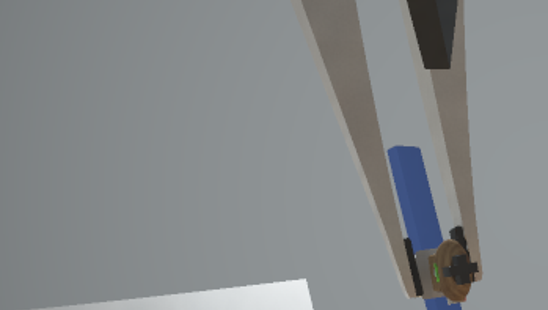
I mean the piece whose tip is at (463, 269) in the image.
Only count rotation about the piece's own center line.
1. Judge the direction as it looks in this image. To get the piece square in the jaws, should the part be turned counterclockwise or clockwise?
Counterclockwise
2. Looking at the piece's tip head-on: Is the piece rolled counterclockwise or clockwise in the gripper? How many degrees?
5° clockwise
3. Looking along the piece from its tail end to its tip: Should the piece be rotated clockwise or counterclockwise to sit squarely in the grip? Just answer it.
Clockwise
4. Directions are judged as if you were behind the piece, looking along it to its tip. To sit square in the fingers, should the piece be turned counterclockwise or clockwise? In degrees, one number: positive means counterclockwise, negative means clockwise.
-5
